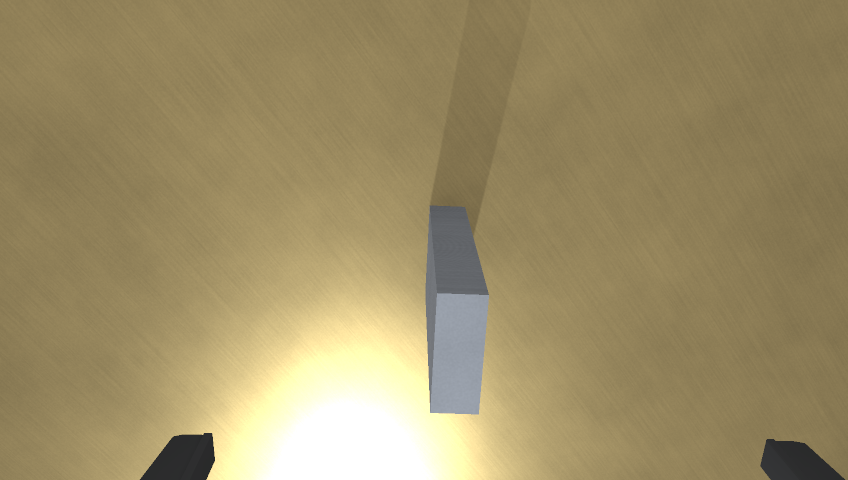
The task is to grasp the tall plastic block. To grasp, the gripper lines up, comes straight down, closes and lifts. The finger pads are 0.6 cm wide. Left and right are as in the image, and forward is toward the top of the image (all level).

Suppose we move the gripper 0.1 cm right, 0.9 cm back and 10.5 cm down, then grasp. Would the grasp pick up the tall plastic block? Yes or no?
Yes
